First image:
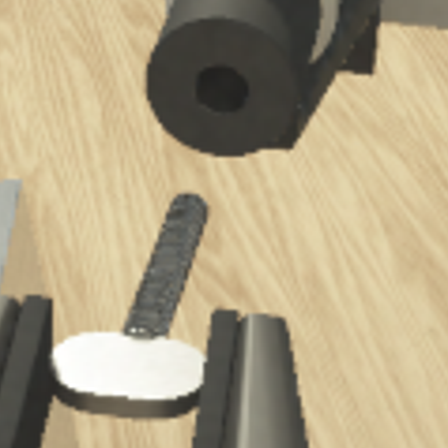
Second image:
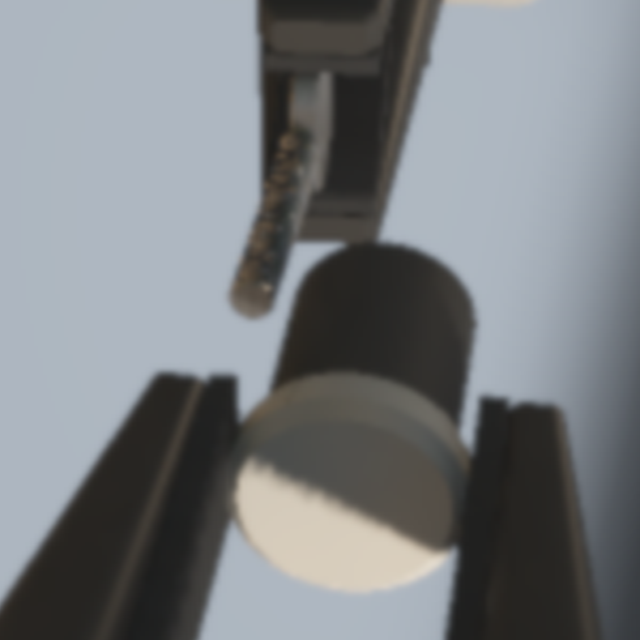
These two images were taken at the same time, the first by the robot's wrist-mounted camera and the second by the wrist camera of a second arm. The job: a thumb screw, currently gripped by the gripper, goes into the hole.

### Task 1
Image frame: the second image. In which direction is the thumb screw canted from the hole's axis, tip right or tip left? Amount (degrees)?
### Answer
Left, 1 deg
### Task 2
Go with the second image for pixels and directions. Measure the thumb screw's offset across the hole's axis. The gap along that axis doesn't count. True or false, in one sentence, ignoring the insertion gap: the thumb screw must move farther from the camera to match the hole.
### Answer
False, it must not move farther from the camera.
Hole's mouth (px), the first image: (221, 90)
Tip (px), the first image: (190, 208)
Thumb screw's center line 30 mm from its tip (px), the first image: (129, 376)
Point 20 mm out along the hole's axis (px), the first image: (187, 191)
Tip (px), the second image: (251, 301)
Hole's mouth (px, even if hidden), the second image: (384, 316)
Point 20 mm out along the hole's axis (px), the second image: (412, 185)
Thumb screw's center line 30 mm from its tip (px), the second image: (310, 120)
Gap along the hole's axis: 3.5 mm
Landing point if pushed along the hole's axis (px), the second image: (244, 325)
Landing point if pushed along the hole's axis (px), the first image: (195, 191)
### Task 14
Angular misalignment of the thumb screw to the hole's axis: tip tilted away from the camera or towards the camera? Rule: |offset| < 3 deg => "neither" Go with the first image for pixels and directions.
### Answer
neither
